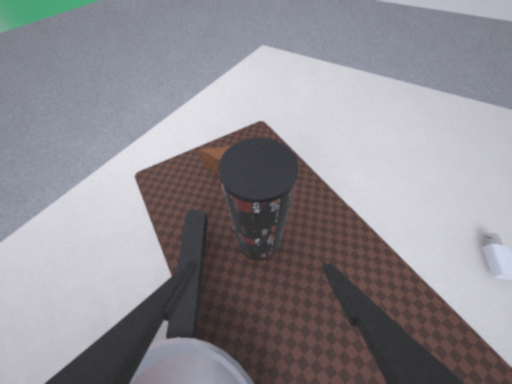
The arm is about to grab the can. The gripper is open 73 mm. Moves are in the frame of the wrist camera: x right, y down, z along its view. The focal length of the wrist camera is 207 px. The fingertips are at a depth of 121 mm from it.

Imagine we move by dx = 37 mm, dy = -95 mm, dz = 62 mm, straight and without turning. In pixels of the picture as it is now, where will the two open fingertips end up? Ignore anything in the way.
[259, 132] and [342, 133]

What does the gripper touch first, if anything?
The can
